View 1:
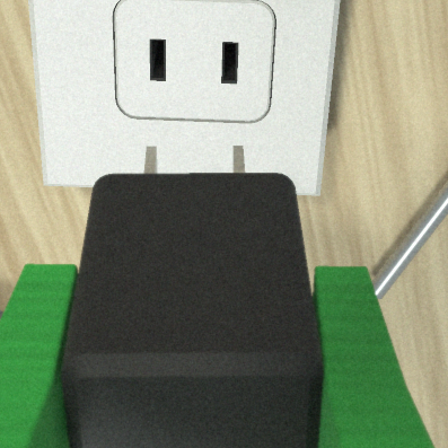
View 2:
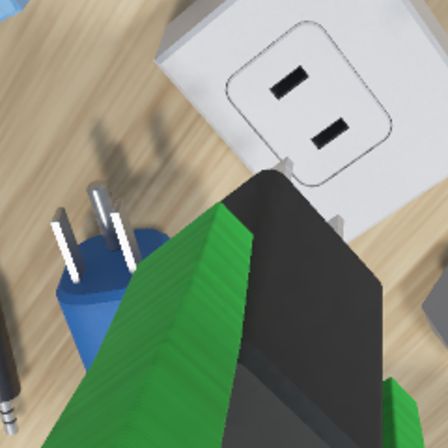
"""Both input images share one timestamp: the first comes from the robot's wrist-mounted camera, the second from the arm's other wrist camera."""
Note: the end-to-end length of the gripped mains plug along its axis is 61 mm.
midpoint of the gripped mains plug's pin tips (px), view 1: [195, 164]
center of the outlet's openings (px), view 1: [193, 61]
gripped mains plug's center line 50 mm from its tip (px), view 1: [194, 362]
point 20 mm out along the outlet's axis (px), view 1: [189, 111]
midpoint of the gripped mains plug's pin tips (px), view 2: [301, 198]
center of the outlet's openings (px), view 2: [309, 108]
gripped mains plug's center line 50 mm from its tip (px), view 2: [275, 392]
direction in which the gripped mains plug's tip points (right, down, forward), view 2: [0.05, -0.64, 0.77]
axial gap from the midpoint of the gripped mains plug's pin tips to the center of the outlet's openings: 38.0 mm
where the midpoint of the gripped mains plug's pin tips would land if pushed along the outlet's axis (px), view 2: [304, 103]
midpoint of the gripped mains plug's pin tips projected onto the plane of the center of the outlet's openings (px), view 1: [201, 61]
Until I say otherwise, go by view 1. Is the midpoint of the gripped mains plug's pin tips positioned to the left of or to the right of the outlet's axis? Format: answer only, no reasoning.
right
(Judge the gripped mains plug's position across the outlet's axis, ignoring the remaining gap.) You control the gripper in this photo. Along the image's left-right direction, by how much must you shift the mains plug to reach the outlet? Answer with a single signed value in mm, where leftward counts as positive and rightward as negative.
+1.4 mm
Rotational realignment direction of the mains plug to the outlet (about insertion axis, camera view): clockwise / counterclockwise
clockwise
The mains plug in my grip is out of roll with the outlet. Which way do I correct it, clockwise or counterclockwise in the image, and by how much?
Clockwise, by 2°.
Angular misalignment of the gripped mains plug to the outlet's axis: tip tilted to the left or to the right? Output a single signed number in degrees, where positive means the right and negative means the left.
-1
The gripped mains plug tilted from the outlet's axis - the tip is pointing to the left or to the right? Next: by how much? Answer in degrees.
left, 1°
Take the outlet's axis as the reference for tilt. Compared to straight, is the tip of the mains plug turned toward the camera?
No
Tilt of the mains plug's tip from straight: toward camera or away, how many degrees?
Away, 2°
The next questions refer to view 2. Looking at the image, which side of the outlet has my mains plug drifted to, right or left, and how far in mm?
Left, 1.0 mm
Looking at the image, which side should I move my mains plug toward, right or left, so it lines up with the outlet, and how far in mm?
Right, 1.0 mm
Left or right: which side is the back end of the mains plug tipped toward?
Left
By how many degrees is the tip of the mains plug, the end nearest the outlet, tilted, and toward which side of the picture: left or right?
3° to the right
